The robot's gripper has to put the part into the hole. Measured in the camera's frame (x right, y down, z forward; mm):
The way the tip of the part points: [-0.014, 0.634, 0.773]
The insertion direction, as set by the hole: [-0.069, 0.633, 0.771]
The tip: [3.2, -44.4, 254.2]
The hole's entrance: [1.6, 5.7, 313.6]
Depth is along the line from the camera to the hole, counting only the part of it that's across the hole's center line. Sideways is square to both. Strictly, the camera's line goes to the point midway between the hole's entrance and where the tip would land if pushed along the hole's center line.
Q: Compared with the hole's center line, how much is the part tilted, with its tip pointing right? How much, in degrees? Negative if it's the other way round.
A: 3
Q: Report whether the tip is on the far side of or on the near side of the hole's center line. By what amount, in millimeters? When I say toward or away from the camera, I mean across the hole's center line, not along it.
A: far side, 0.7 mm
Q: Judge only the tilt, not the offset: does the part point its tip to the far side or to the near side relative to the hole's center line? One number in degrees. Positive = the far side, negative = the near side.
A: 0
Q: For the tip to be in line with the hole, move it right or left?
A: right
